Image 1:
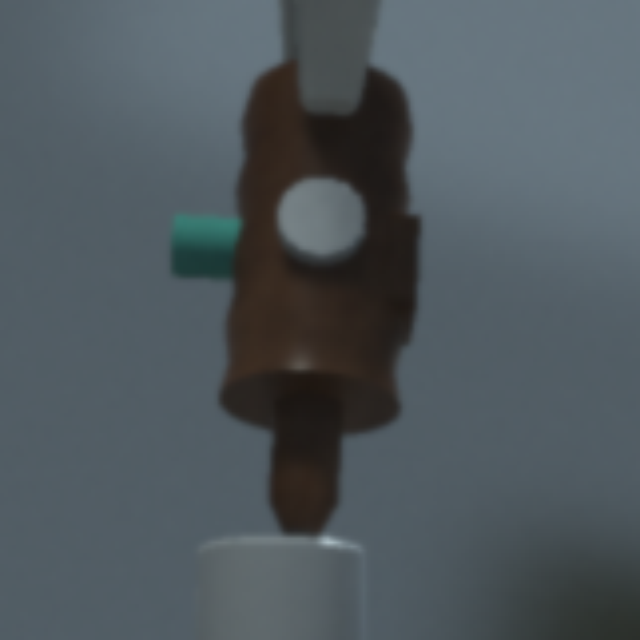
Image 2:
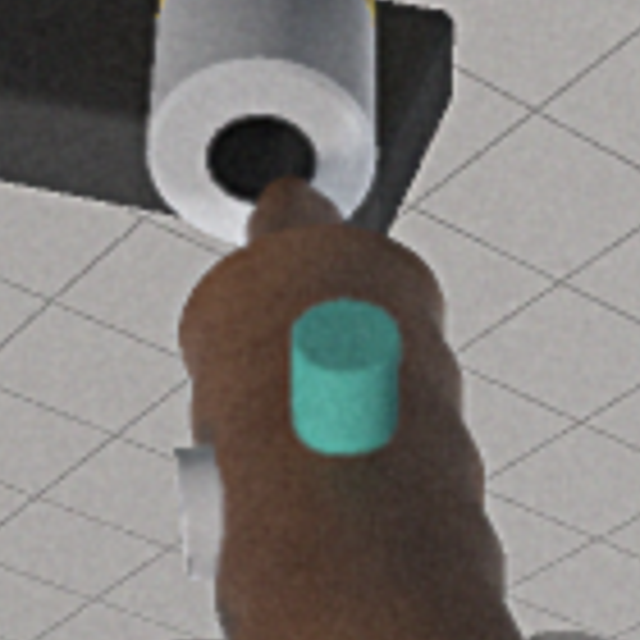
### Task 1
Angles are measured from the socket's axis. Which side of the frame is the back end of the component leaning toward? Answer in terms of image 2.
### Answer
Right

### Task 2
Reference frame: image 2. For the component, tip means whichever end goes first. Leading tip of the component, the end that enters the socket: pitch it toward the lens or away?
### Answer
Away

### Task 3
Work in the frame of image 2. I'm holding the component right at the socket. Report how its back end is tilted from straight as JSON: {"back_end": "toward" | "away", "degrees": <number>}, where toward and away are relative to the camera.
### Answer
{"back_end": "away", "degrees": 2}

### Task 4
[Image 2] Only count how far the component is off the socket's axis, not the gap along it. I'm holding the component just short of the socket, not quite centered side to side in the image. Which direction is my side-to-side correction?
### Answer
Leftward.

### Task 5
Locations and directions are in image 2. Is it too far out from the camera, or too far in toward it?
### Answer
Too far out from the camera, 1.3 mm.
